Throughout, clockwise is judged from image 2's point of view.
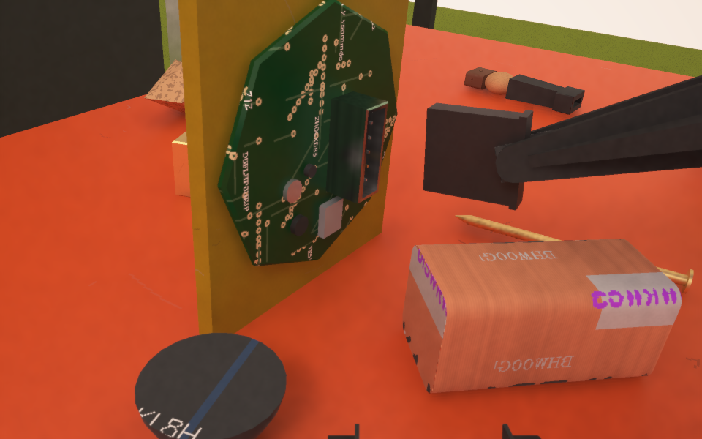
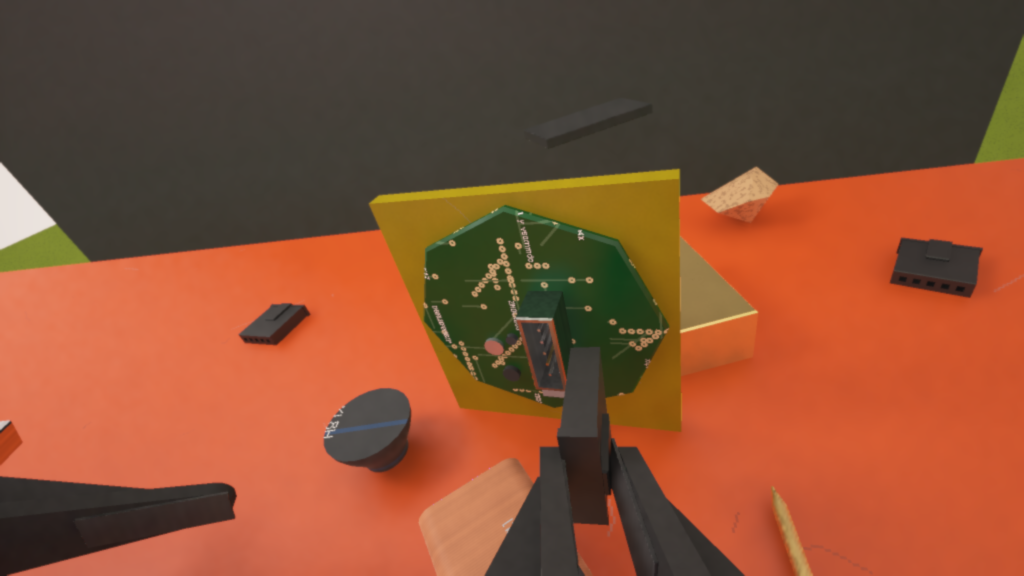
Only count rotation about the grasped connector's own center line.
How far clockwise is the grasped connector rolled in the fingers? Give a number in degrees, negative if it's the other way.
-10

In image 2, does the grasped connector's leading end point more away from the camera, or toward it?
Away

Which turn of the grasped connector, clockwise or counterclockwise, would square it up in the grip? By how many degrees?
Clockwise, 10°
